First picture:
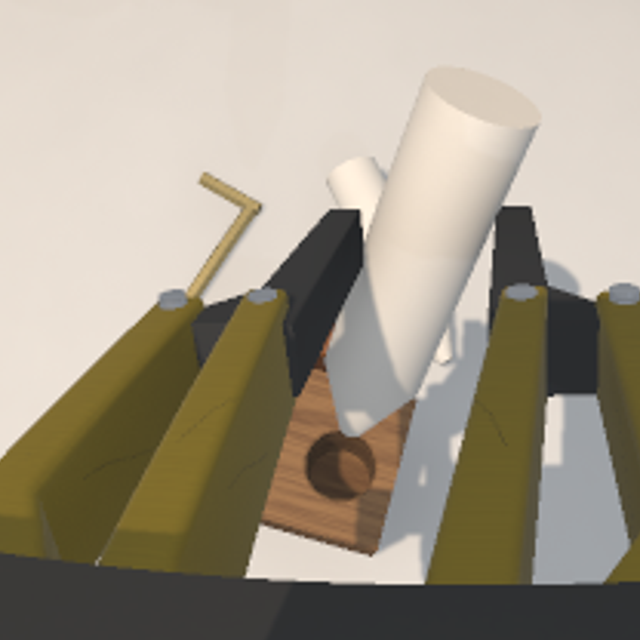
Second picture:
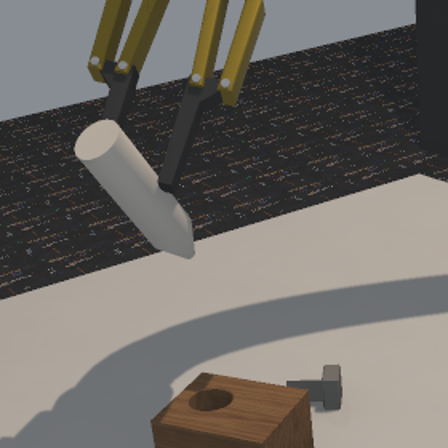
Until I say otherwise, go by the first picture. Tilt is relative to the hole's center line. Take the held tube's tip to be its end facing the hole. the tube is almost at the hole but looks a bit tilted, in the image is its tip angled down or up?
its tip is angled down.
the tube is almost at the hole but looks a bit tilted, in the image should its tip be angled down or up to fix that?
its tip should be angled up.
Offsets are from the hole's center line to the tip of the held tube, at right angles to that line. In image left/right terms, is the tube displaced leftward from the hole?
No
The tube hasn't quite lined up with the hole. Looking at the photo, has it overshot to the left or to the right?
It has overshot to the right.
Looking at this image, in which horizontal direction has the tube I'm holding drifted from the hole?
To the right.
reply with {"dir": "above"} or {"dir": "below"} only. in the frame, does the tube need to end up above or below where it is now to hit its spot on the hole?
{"dir": "above"}
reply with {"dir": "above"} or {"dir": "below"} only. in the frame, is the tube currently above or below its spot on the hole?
{"dir": "below"}
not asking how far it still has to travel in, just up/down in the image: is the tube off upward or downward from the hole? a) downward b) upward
a
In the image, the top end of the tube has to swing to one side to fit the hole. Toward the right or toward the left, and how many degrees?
Toward the left, 12°
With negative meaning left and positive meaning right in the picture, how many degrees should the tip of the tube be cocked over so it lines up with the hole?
12°
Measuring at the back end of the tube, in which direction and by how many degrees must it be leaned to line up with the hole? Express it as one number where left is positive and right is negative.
+12°
